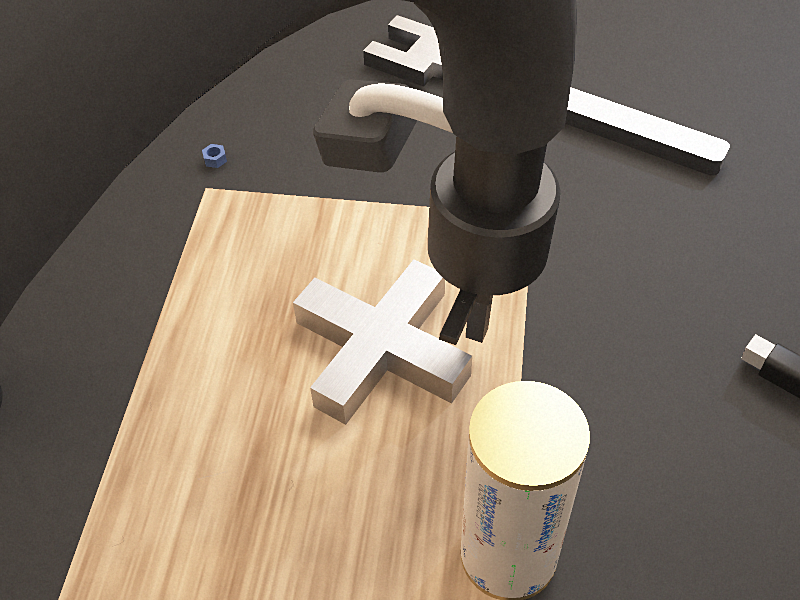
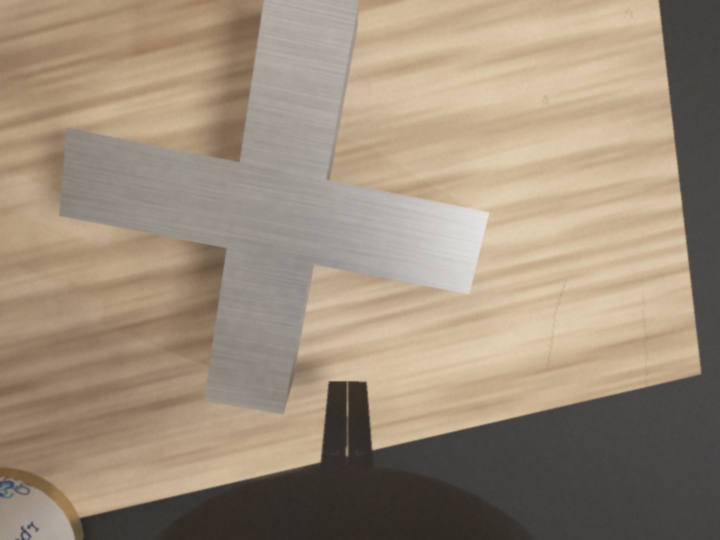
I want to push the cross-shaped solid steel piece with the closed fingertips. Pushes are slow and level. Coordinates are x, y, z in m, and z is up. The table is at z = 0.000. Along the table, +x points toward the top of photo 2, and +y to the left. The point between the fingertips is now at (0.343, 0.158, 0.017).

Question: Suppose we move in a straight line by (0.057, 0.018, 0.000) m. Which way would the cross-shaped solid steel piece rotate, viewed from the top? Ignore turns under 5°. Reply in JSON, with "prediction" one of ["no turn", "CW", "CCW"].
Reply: {"prediction": "no turn"}
